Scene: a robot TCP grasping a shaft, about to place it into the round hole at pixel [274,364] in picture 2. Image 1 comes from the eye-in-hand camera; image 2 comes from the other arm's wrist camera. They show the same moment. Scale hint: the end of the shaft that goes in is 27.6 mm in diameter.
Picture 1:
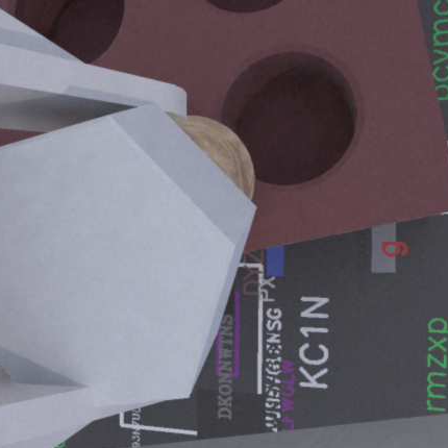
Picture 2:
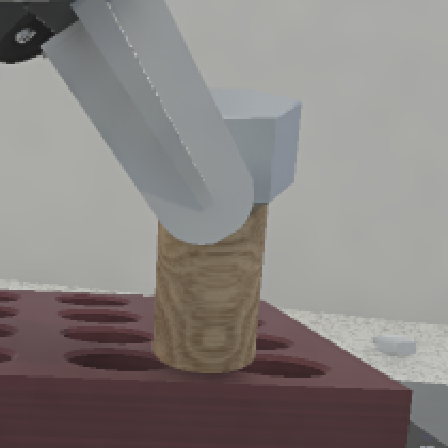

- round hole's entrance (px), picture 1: (285, 117)
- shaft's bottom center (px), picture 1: (190, 180)
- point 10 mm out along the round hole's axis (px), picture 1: (281, 108)
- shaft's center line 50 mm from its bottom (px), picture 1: (117, 240)
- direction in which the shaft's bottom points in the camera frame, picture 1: [0.31, -0.28, 0.91]
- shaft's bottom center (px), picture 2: (203, 350)
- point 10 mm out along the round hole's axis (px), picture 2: (276, 330)
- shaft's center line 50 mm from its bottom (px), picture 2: (214, 171)
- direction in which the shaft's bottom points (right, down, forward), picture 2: [0.01, 0.91, 0.41]
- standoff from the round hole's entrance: 0.5 cm
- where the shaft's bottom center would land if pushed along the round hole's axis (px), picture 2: (202, 368)
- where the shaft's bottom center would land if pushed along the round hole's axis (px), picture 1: (195, 182)
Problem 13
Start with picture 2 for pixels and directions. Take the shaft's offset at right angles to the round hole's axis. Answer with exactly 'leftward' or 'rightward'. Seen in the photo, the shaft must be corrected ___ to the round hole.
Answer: rightward
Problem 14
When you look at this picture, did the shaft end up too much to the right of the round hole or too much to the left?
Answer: left
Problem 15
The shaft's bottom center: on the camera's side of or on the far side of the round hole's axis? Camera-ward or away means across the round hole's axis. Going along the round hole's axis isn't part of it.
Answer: camera's side
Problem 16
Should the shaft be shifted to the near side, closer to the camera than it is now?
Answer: No
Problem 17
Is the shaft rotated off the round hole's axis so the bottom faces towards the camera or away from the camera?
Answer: away
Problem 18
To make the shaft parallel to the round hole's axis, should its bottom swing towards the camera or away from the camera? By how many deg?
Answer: towards, 15°
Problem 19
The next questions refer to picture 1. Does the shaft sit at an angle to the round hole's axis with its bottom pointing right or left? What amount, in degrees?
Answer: 0°
